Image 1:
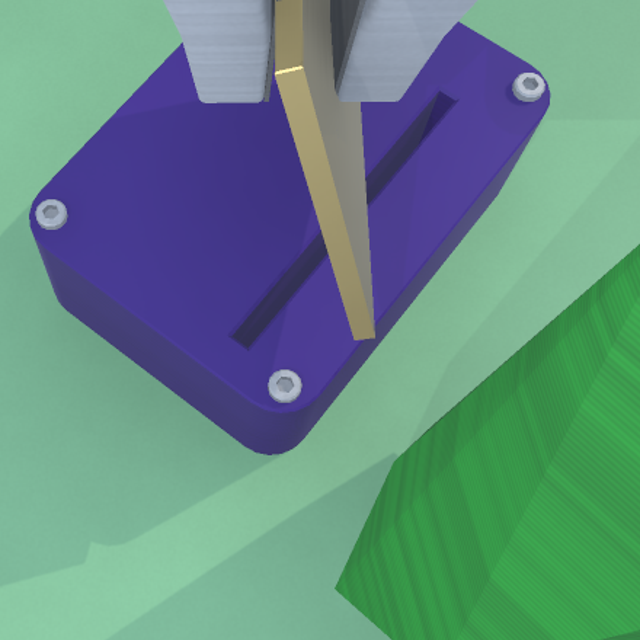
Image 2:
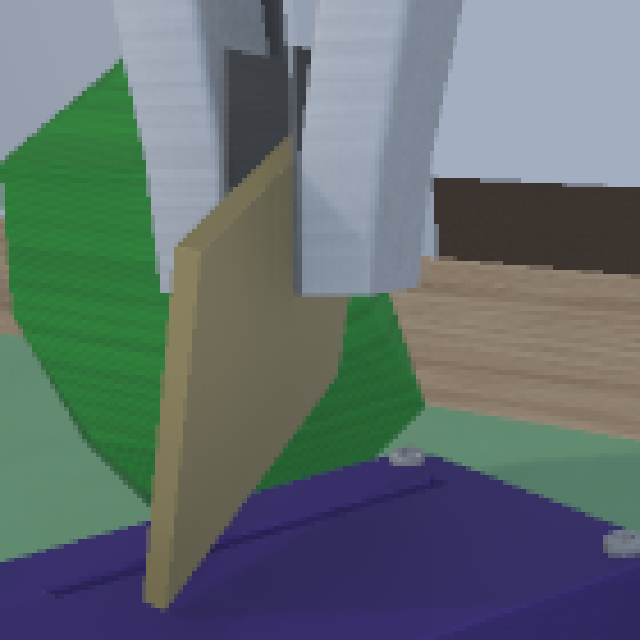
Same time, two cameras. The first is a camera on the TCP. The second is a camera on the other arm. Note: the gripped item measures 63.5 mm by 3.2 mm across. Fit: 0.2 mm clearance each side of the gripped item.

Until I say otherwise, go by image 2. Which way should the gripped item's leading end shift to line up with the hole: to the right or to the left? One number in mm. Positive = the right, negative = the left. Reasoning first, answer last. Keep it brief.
Bottom at [250, 477], hole at [256, 532]
Gap along the axis ≈ 8.4 mm
Pushed straight in, it lands at [255, 532]
Its miss has a component of 0.8 px to the left
Scale that way ≈ 6.9 px/mm
Offset = 0.8 / 6.9 = 0.1 mm
Answer: 0.1

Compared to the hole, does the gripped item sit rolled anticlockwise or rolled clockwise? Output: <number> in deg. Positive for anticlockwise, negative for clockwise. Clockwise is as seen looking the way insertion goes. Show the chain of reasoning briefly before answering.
Across its bottom, its midline runs from [240, 474] to [260, 481]
Matched to the hole, that would run from [244, 471] to [255, 484]
So it's rolled about 38° anticlockwise
Answer: 38

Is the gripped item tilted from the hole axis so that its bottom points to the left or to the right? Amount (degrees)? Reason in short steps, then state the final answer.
Bottom at [250, 477]
50 mm back along its center line: [288, 169]
If it were straight, that would be at [216, 133]
The difference has a component of 66.6 px to the right
At about 7.5 px/mm, that's 66.6 / 7.5 = 8.9 mm
Its back end leans asin(8.9 / 50) = 10° that way, so its bottom points to the left
Answer: Left, 10°

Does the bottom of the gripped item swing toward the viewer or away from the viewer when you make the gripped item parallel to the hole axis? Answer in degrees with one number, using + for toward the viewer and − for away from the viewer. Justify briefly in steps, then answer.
If it were straight, the gripped item would be seen about 72° from end-on
It's seen about 53° from end-on
Its back end leans 72 - 53 = 19° toward the viewer, so its bottom points away from the viewer
Answer: 19

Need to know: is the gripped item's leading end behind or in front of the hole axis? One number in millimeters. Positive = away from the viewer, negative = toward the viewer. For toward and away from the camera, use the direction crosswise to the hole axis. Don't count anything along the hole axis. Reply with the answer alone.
0.0

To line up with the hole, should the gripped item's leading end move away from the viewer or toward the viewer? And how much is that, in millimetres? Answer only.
0.0 mm
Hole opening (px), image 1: [348, 212]
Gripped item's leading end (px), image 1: [356, 187]
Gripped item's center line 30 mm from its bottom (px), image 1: [323, 47]
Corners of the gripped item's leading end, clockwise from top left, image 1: [341, 64], [357, 60], [375, 338], [354, 341]
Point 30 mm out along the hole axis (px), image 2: [236, 333]
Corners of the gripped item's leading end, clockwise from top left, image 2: [318, 370], [337, 375], [165, 611], [142, 603]
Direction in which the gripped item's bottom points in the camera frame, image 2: [-0.13, 0.85, 0.52]
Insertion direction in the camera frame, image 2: [0.08, 0.97, 0.23]
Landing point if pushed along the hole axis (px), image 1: [349, 211]

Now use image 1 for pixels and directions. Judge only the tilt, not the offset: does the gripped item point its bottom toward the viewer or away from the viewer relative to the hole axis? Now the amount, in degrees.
Toward, 8°

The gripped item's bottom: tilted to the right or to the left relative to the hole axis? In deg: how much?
Right, 20°

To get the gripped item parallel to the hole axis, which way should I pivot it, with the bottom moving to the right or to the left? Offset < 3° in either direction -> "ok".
Left

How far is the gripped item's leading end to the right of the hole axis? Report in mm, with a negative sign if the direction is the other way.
0.1
